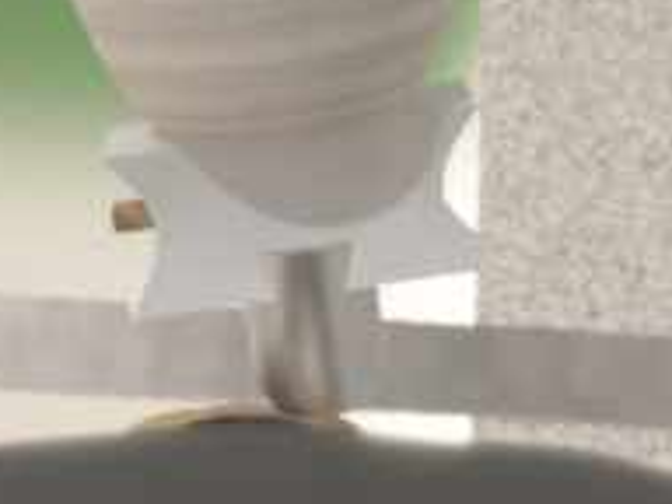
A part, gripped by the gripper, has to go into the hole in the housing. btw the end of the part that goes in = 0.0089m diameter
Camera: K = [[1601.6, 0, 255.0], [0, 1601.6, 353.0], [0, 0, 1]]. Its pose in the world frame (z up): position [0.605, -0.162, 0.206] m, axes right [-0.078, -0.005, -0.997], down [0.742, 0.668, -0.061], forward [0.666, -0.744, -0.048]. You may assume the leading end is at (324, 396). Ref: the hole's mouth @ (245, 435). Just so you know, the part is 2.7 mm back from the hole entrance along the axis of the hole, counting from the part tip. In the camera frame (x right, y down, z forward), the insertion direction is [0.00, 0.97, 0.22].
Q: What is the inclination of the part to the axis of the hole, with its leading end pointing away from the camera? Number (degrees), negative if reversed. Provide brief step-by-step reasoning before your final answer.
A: If it were straight, the part would be seen about 76° from end-on
It's seen about 67° from end-on
Its tail end leans 76 - 67 = 9° closer to the camera, so its leading end points farther from the camera
Answer: 9
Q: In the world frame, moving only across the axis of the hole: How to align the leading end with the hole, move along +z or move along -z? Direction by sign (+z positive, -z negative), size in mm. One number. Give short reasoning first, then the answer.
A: Move right ≈ -5.4 mm, along [-0.09, 0.01, -1.00]
Move farther from the camera ≈ -0.3 mm, along [0.48, -0.87, -0.05]
z: -5.4 × -1.0 + -0.3 × -0.05 = 5.4 mm
Answer: 5.4
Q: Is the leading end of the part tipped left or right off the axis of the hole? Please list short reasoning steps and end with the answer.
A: Leading end at (324, 396)
20 mm back along its center line: (285, 107)
If it were straight, that would be at (327, 96)
The difference has a component of 42.5 px left
At about 15.68 px/mm, that's 42.5 / 15.68 = 2.7 mm
Its tail end leans asin(2.7 / 20) = 8° that way, so its leading end points right
Answer: right
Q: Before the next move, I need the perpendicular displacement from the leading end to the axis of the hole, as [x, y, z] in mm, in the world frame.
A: [0.3, 0.2, 5.4]
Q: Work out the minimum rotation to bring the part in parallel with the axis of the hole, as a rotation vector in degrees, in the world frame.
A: [5, -7, 8]
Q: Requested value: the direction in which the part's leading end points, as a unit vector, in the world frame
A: [0.92, 0.34, -0.21]
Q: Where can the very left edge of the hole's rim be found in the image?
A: (170, 435)
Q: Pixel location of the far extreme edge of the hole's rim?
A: (246, 416)
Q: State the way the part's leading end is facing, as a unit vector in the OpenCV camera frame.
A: [0.14, 0.92, 0.37]
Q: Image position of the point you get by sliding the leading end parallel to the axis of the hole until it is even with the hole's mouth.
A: (324, 435)
